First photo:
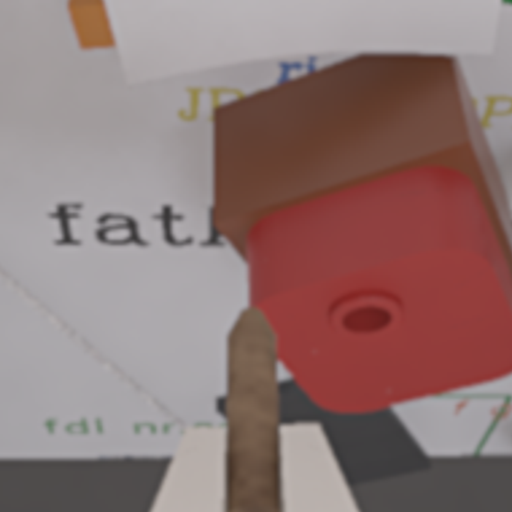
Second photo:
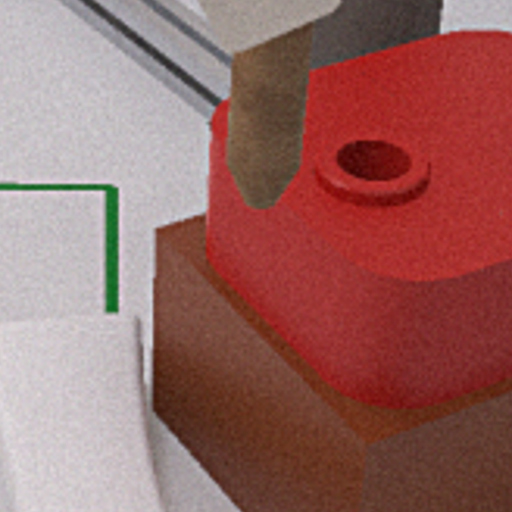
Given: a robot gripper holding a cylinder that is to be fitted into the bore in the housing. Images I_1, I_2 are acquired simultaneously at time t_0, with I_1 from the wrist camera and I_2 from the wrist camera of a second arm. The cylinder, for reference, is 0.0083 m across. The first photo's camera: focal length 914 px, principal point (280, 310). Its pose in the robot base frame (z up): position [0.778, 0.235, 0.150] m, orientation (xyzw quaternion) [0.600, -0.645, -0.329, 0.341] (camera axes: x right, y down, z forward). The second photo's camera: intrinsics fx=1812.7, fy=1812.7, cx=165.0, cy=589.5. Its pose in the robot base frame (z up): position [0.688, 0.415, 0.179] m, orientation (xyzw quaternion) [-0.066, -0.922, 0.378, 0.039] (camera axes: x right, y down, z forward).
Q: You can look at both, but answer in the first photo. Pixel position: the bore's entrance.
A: (366, 320)
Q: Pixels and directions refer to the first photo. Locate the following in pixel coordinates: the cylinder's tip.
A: (250, 313)
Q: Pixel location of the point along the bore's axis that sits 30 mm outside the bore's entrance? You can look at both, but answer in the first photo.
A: (383, 464)
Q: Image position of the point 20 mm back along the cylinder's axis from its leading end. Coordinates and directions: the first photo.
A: (252, 419)
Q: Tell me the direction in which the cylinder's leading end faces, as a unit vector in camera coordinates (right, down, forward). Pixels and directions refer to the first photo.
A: [-0.03, -0.84, 0.55]
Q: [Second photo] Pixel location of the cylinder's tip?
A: (260, 199)
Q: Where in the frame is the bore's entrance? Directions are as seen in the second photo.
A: (373, 160)
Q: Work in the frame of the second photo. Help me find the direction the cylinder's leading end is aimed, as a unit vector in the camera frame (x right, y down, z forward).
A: [-0.03, 0.69, 0.72]
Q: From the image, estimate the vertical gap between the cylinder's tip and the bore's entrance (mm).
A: 9.4
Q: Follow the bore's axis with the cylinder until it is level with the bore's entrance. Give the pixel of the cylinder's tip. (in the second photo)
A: (255, 268)
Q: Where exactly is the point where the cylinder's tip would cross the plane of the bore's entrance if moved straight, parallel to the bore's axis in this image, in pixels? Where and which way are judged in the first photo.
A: (249, 268)
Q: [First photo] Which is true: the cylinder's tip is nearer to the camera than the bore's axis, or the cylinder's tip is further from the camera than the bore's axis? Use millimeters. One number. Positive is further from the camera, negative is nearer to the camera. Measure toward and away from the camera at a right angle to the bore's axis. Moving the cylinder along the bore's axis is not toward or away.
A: -19.7
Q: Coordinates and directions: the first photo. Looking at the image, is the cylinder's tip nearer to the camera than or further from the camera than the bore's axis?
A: nearer
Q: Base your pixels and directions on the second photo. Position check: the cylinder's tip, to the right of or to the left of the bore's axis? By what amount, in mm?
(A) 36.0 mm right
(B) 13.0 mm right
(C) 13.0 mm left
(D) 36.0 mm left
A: C
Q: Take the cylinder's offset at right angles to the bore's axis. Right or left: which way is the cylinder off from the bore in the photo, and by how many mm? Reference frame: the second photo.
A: Left, 13.0 mm
